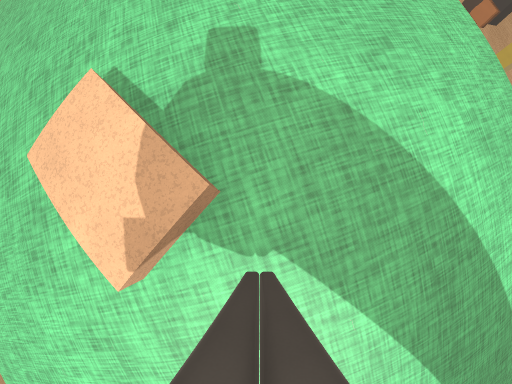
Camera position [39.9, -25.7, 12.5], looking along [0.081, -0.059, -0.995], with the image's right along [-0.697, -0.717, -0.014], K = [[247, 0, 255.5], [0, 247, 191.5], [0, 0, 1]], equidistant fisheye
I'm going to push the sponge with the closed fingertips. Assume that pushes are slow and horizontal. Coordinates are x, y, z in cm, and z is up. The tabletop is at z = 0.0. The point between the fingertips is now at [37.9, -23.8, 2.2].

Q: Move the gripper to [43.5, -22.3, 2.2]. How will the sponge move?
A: It slides along with almost no turn.

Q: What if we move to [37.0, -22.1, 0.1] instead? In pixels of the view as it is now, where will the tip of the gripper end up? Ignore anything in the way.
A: [248, 303]

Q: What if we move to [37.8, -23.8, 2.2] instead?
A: [260, 281]

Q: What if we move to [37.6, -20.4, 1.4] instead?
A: [213, 325]
